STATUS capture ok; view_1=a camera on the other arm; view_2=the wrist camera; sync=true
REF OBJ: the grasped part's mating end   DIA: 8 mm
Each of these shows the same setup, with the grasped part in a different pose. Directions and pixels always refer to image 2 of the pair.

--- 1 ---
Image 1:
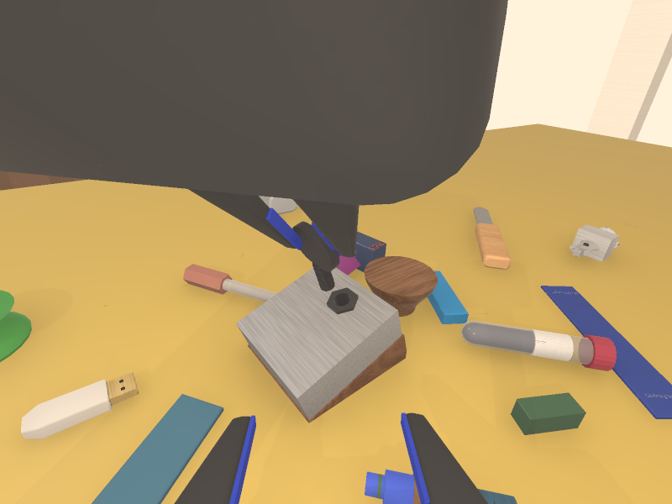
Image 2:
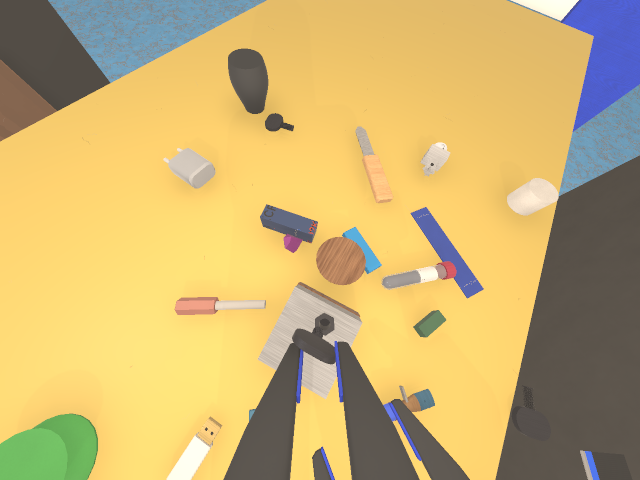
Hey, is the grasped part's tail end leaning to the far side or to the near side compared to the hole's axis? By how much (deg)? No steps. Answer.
0 degrees

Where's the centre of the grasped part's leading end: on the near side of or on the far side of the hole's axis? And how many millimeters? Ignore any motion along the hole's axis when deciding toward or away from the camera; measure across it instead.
Far side, 3 mm

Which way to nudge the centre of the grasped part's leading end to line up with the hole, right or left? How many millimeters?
Right, 4 mm
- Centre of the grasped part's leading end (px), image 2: [317, 332]
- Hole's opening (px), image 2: [324, 324]
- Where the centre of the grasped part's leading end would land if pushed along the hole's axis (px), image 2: [318, 327]

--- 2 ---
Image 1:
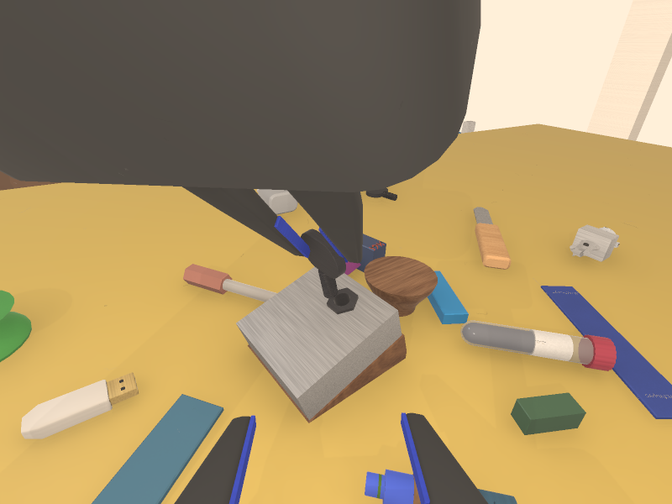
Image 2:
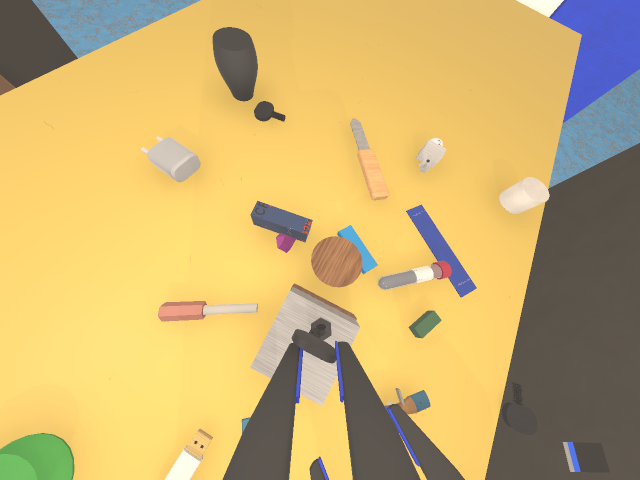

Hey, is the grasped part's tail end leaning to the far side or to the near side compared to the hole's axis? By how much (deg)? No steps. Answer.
Near side, 4 degrees

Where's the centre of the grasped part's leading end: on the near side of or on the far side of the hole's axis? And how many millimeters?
Far side, 1 mm

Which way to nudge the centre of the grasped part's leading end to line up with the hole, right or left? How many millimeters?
Right, 5 mm
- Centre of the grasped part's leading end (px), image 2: [314, 333]
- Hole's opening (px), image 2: [321, 329]
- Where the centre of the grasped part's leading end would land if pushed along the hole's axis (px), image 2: [314, 331]

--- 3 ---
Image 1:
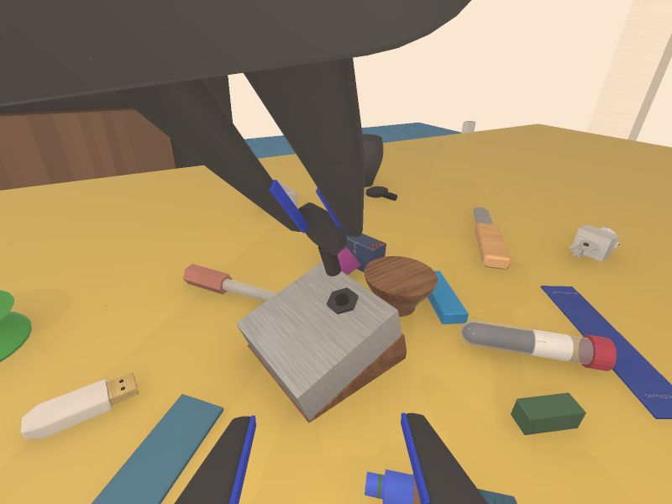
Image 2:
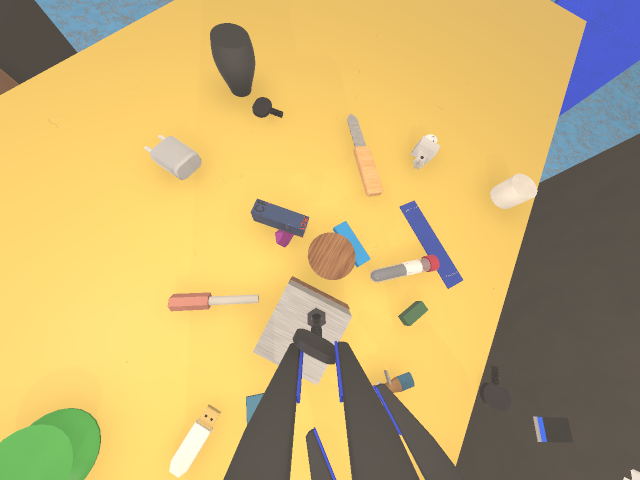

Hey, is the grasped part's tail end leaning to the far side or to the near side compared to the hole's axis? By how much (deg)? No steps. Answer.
0 degrees

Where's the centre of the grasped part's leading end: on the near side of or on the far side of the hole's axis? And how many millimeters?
0 mm

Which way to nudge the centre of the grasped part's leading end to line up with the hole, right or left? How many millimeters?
0 mm
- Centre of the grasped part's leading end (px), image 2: [316, 328]
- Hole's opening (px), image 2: [316, 318]
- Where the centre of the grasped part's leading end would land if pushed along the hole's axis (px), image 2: [316, 318]

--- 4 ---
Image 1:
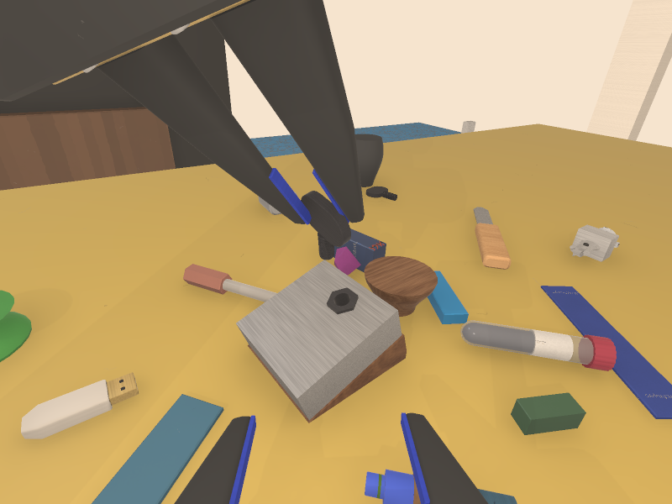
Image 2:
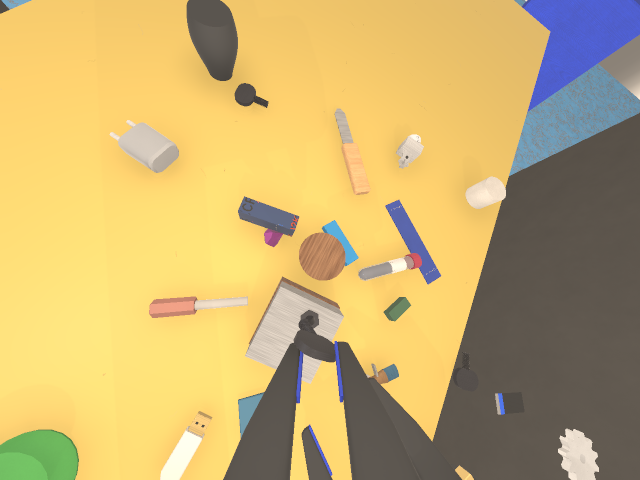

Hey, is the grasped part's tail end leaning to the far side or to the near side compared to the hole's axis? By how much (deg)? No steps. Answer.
Far side, 10 degrees

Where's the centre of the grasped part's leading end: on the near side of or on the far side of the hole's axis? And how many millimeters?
Near side, 9 mm

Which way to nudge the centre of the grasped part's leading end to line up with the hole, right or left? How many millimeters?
Right, 5 mm
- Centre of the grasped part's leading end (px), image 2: [303, 323]
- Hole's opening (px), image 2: [309, 320]
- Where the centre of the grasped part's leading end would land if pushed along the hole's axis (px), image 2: [302, 311]
